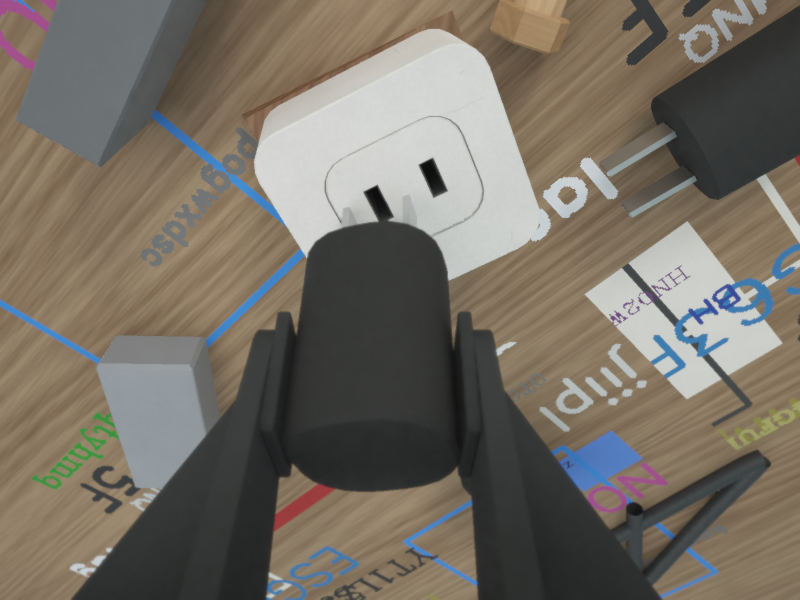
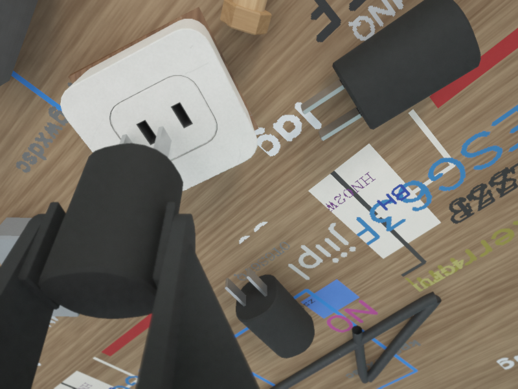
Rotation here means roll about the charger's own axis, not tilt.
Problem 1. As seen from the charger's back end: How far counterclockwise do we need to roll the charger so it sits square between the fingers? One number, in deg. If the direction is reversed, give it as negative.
-15
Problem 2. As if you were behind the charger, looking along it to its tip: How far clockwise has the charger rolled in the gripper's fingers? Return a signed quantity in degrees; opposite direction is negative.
-15
